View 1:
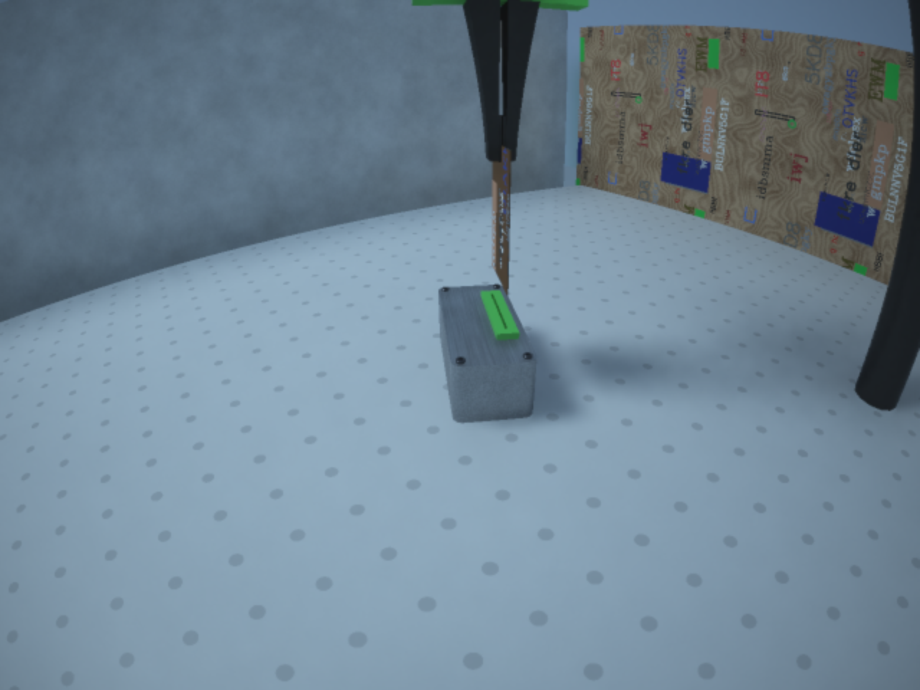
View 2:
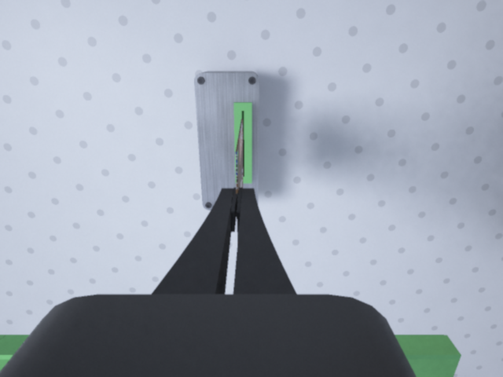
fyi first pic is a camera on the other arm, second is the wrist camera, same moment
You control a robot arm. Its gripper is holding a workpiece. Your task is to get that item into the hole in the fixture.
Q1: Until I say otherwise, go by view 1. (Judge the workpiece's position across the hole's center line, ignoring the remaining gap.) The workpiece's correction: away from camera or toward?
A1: Away from the camera.
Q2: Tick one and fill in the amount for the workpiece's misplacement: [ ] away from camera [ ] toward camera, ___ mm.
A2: Toward camera, 1.6 mm
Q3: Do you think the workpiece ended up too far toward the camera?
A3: Yes
